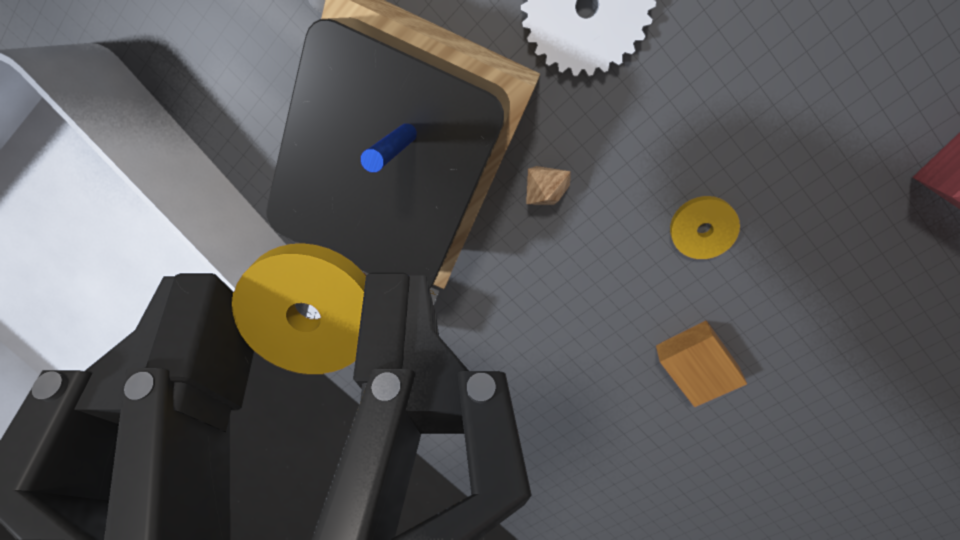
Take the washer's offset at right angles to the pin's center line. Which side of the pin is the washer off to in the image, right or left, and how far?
Right, 1 mm
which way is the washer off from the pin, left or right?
right
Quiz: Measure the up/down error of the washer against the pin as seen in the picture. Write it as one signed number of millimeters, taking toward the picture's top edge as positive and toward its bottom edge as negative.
-18 mm
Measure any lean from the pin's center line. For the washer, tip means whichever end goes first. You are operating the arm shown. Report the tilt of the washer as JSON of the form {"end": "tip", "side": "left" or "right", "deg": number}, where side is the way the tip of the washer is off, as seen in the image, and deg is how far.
{"end": "tip", "side": "left", "deg": 7}
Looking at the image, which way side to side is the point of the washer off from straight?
Left
